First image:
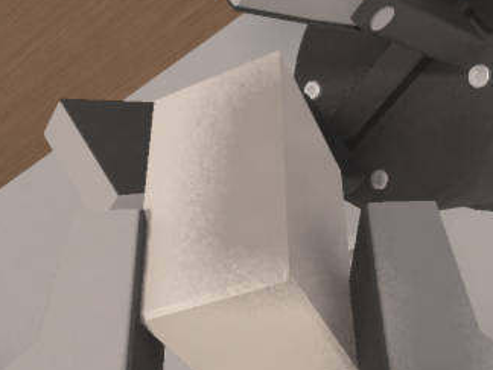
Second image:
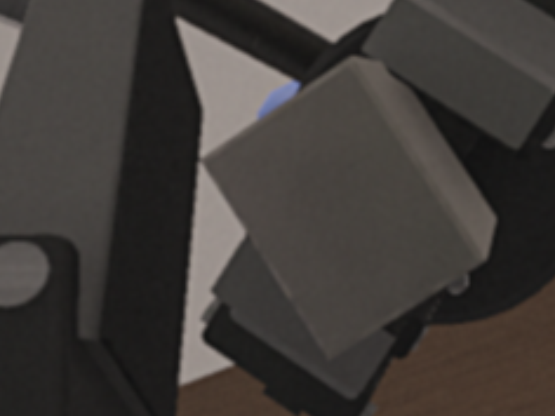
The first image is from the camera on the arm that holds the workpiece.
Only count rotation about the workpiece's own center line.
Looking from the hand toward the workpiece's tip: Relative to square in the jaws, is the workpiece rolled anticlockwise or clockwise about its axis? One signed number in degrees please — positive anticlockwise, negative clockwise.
24
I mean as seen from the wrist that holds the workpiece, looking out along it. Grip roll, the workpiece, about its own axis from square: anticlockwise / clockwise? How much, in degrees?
24° anticlockwise
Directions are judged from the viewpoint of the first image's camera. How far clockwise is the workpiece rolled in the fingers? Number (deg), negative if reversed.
-24
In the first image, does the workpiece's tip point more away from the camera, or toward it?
away
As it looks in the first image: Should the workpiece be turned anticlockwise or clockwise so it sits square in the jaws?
clockwise
